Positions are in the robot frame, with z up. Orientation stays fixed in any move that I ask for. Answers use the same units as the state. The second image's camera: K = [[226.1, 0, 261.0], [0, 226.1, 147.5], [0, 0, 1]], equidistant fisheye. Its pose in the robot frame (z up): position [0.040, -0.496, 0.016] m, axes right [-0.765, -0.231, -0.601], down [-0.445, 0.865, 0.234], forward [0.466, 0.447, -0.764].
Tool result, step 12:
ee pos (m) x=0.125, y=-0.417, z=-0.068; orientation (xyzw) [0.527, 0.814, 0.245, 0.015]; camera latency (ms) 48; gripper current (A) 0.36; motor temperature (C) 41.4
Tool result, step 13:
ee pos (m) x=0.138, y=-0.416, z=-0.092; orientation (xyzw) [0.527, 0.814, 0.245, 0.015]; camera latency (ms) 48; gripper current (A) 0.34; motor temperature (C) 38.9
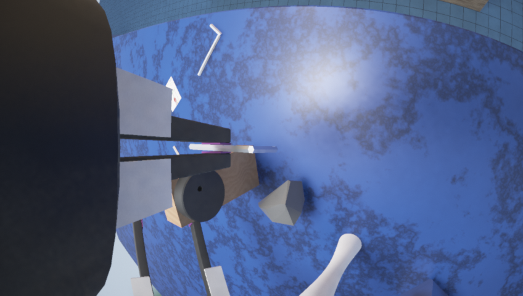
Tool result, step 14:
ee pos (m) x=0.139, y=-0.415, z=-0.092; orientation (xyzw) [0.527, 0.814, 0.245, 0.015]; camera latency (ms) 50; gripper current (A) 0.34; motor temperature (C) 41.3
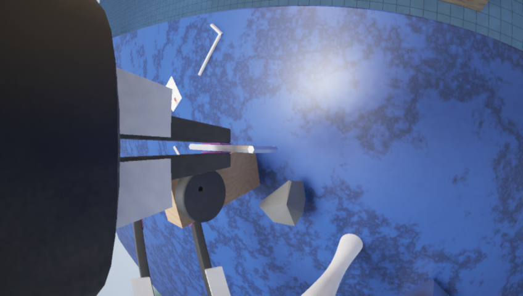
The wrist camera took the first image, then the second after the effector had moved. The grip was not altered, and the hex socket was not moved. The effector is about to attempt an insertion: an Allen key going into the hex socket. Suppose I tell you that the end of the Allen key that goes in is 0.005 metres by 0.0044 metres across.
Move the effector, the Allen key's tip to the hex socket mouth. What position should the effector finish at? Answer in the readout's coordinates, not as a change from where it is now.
x=0.122, y=-0.380, z=-0.093
